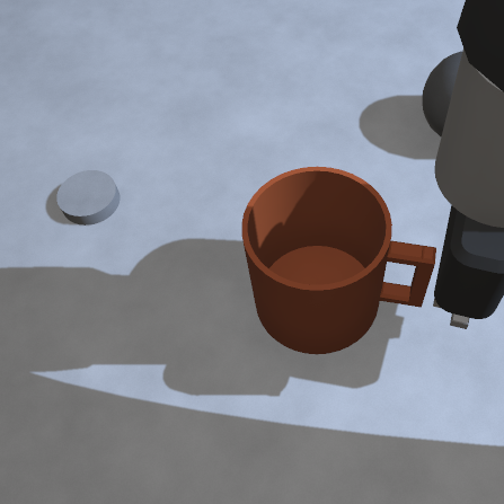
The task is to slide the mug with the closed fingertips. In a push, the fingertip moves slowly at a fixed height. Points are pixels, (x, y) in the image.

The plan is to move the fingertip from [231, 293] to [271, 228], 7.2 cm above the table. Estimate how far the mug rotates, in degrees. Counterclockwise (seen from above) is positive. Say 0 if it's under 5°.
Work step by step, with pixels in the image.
In the image, it goes mostly up.
The center of mass is at [325, 271]. Projected to the push's height, it's at [326, 242].
The push's line passes left of the center of mass.
Pushing up, left of the center of mass, turns it clockwise.
Answer: -33
